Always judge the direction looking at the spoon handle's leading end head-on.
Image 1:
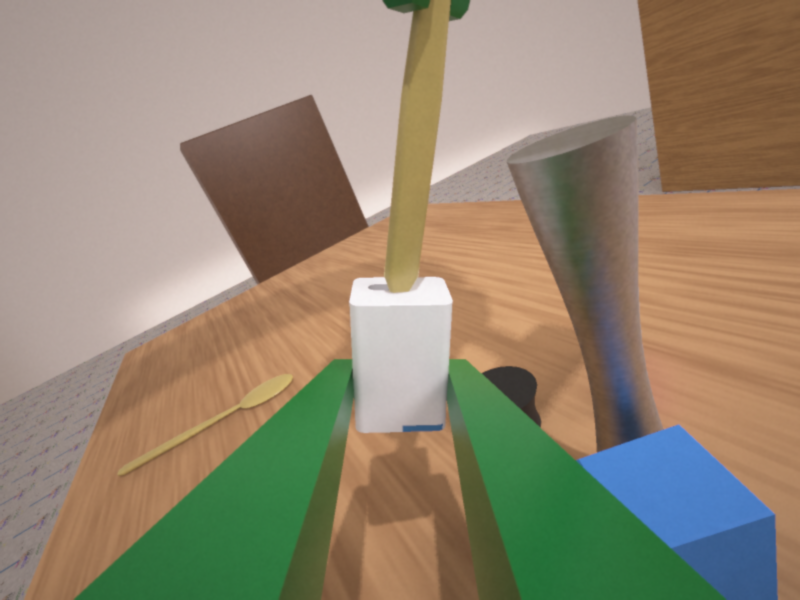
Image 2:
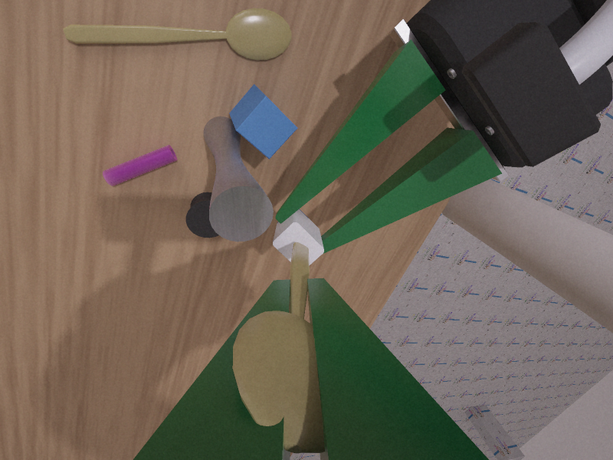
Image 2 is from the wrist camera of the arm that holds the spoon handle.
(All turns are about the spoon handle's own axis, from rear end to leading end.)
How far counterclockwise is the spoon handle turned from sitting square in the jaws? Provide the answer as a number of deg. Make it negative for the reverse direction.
29
